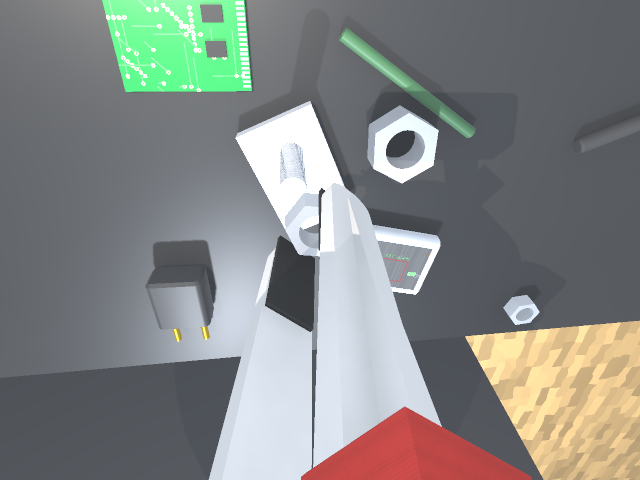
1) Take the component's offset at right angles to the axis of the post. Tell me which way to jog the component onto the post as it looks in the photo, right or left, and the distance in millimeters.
Left, 7.6 millimeters
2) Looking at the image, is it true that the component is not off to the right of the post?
No
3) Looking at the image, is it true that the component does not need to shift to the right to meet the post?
Yes
